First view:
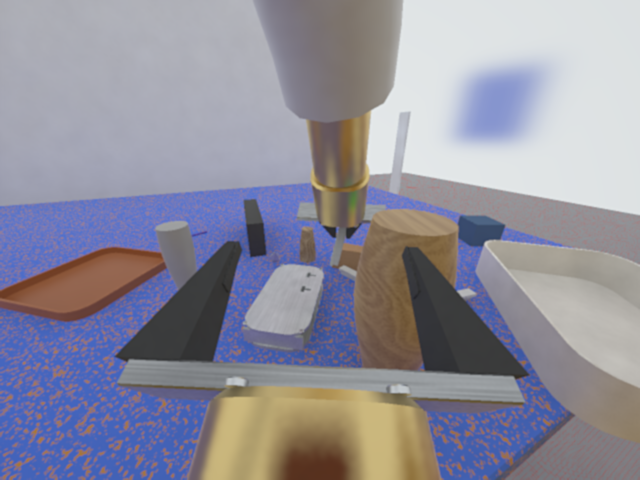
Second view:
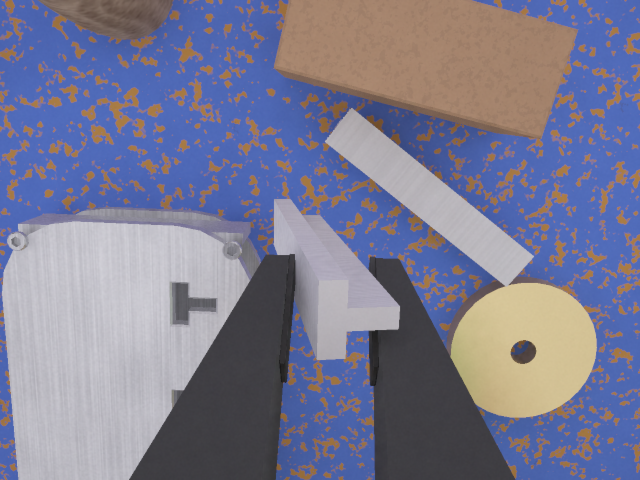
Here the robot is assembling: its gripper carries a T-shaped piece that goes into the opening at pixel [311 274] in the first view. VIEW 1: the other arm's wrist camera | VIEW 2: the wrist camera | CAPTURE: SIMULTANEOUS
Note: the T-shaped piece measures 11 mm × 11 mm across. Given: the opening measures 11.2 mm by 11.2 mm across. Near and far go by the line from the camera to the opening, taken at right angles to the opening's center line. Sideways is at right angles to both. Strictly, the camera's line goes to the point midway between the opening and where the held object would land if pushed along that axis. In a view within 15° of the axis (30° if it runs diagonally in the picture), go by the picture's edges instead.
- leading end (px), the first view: [333, 264]
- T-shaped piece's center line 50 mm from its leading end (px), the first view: [342, 230]
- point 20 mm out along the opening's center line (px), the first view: [311, 261]
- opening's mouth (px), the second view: [193, 305]
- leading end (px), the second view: [296, 221]
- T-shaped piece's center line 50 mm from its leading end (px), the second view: [338, 287]
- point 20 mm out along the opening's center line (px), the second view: [172, 335]
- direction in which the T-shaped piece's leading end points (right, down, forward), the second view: [-0.17, -0.23, 0.96]
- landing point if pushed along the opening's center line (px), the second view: [297, 217]
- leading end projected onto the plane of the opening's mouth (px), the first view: [333, 267]
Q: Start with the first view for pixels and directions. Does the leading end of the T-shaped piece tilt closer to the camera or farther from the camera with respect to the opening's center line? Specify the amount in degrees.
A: farther, 2°
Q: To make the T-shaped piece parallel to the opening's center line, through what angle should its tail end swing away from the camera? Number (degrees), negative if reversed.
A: +2
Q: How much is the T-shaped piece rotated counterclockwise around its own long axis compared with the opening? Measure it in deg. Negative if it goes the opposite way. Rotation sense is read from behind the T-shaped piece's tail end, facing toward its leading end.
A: +1
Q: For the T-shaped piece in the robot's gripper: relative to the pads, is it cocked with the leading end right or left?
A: left
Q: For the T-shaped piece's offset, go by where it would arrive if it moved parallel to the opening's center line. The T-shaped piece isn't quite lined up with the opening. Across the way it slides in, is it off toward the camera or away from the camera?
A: away
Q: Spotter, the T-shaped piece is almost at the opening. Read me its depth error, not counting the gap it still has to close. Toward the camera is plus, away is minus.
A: -19.8 mm
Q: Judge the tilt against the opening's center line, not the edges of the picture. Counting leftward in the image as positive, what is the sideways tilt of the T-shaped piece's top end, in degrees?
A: -10°
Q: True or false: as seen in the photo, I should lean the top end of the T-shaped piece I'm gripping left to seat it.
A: True
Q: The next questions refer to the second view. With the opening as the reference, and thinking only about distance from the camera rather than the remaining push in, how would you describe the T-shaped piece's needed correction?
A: Further from the camera
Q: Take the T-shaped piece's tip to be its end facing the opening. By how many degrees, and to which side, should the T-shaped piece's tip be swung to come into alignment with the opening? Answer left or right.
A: 9 degrees, right
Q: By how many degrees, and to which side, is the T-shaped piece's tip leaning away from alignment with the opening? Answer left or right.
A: 9 degrees, left
